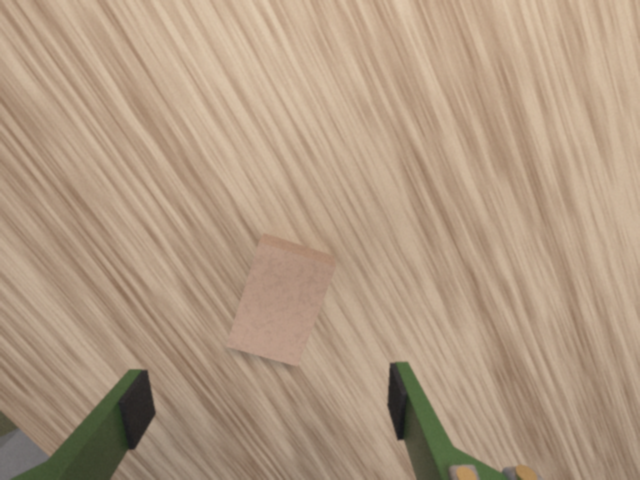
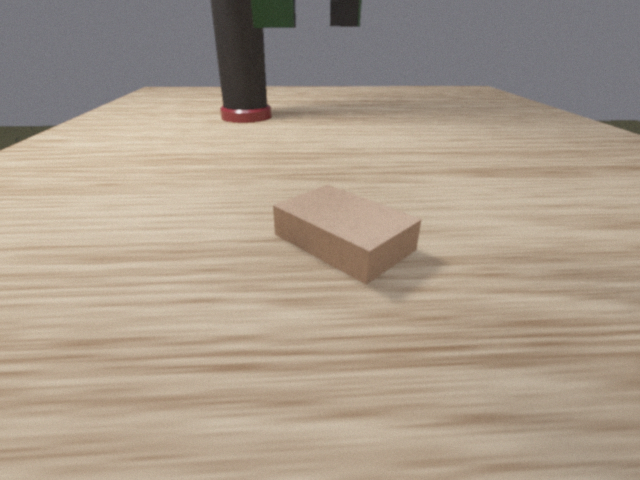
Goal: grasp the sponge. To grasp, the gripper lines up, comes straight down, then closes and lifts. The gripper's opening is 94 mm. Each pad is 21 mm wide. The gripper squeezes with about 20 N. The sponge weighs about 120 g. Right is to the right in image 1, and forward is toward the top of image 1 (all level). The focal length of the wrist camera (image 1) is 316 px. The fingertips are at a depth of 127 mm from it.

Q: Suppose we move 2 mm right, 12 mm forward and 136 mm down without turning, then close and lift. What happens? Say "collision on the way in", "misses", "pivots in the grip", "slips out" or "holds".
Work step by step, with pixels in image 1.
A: Open fingertips: (235, 254) and (352, 251)
Their height above the table: 9 mm
Way in: clear.
The fingers overlap it by 17 mm from their tips.
Width at the pads: 66 mm
Once gripped, the pads press on it about 10° from head-on.
Weight: about 120 g
Center of mass: (280, 300), 40 mm horizontally from the middle of where it's gripped
The pads can hold that.
Answer: holds

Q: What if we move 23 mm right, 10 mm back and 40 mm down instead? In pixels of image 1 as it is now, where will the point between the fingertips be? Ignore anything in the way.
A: (324, 348)

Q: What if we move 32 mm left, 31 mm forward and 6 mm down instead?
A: (187, 311)

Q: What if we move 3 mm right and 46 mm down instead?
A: (286, 326)

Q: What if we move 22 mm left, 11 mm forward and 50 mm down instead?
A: (240, 304)
